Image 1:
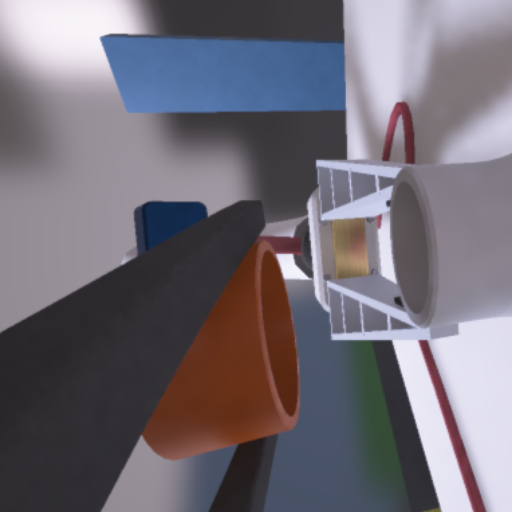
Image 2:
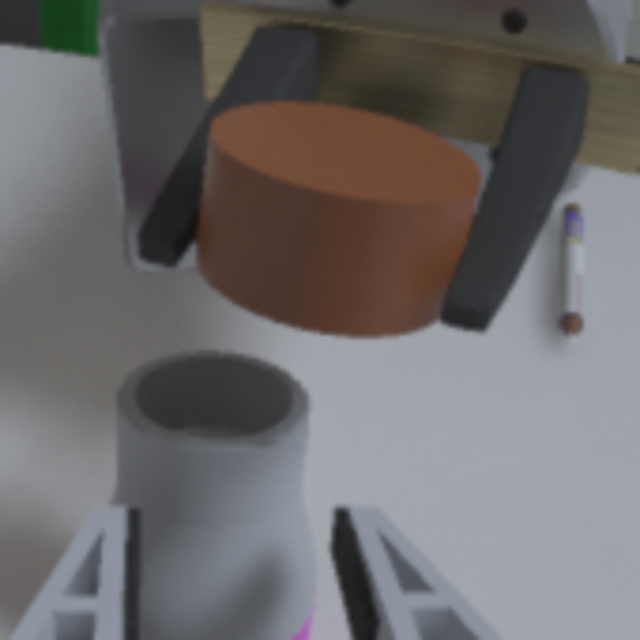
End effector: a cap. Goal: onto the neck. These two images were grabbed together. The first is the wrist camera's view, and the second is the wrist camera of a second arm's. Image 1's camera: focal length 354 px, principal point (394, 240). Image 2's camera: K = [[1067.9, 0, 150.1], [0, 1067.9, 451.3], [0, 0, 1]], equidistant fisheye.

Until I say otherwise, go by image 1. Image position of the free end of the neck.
(407, 247)
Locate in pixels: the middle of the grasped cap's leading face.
(281, 329)
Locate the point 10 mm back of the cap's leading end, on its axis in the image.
(233, 339)
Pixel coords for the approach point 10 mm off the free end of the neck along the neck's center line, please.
(359, 252)
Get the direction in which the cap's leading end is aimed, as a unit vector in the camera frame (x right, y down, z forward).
[0.97, -0.17, 0.18]
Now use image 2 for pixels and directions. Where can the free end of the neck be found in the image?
(213, 395)
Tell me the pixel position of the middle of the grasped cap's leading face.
(323, 272)
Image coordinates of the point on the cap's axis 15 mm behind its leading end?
(340, 182)
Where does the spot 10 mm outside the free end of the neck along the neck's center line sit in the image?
(216, 343)
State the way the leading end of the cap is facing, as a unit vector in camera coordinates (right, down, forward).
[-0.09, 0.80, 0.59]
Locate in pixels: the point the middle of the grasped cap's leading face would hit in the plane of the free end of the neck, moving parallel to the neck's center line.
(309, 424)
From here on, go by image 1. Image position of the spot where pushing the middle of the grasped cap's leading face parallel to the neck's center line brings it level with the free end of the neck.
(403, 311)
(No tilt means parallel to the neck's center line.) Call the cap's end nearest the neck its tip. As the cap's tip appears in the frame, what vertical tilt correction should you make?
Tip tilted down
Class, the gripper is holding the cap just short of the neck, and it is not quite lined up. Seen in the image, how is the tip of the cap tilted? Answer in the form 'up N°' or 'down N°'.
up 4°
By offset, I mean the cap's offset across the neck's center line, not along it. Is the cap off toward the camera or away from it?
away
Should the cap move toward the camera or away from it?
toward
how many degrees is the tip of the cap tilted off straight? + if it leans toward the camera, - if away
+3°
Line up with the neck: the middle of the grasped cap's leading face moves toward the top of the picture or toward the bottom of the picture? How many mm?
13.8 mm up
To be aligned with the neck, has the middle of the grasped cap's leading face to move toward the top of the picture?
Yes
